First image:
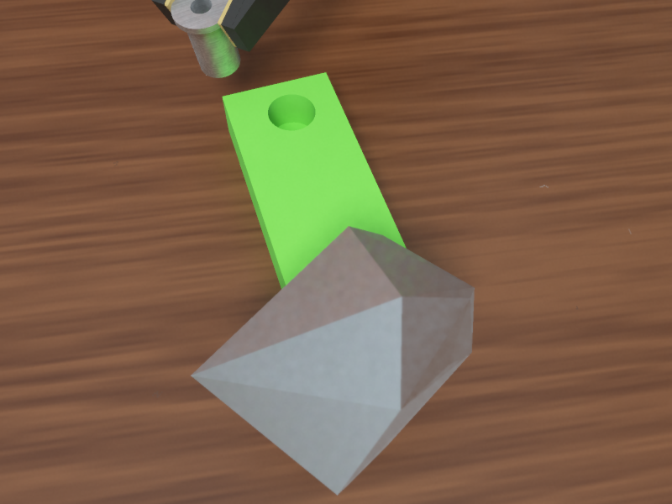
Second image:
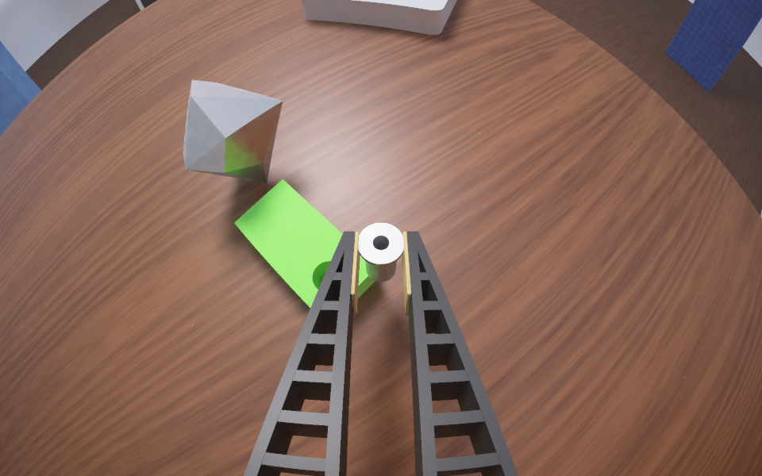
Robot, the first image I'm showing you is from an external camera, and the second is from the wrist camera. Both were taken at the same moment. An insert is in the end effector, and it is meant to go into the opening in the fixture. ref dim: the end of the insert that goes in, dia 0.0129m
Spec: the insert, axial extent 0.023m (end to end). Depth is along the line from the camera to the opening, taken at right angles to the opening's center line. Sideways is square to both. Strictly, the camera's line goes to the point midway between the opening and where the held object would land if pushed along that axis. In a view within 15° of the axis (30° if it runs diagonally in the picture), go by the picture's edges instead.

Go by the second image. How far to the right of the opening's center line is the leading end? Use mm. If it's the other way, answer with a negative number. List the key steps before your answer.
Leading end at (381, 268), opening at (328, 276)
Gap along the axis ≈ 10.5 mm
Pushed straight in, it lands at (382, 275)
Its miss has a component of 50.3 px to the right
Scale that way ≈ 2.16 px/mm
Offset = 50.3 / 2.16 = 23.3 mm
Answer: 23.3
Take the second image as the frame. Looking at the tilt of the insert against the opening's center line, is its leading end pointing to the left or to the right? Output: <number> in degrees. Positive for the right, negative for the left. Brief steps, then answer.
Leading end at (381, 268)
20 mm back along its center line: (381, 246)
If it were straight, that would be at (378, 251)
The difference has a component of 4.5 px to the right
At about 2.65 px/mm, that's 4.5 / 2.65 = 1.7 mm
Its back end leans asin(1.7 / 20) = 5° that way, so its leading end points to the left
Answer: -5
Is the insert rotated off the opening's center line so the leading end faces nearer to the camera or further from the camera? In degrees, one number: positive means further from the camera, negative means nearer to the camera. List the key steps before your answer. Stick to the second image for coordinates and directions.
If it were straight, the insert would be seen about 18° from end-on
It's seen about 24° from end-on
Its back end leans 24 - 18 = 6° further from the camera, so its leading end points nearer to the camera
Answer: -6
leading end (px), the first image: (220, 61)
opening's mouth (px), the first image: (291, 112)
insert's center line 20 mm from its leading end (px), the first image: (203, 13)
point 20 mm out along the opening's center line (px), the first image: (288, 65)
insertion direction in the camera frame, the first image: [-0.02, 0.49, 0.87]
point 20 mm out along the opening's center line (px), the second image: (318, 262)
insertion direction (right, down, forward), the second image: [0.05, 0.39, 0.92]
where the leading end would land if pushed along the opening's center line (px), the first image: (224, 85)
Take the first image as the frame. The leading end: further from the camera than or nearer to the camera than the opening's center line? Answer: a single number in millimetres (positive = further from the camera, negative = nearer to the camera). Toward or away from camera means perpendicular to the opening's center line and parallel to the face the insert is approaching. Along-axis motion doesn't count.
14.3
